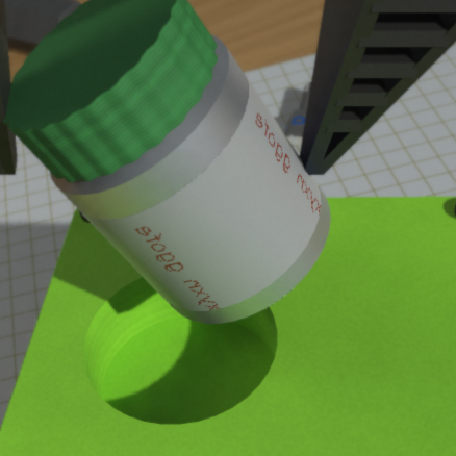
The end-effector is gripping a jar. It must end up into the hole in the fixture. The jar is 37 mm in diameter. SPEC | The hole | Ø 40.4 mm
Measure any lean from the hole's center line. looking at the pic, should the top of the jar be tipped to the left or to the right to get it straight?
right

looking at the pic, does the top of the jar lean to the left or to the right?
left

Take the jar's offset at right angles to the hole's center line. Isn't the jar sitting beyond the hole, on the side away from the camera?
Yes

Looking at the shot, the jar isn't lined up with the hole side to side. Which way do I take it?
Left

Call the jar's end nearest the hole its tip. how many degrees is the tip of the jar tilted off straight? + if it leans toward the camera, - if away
+4°
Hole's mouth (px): [178, 339]
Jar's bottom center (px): [247, 251]
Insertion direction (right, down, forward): [0.21, 0.65, 0.73]
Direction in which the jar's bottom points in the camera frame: [0.58, 0.58, 0.57]
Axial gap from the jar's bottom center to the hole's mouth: 13.1 mm
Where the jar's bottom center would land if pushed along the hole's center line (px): [252, 294]
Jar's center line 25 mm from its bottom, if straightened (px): [235, 155]
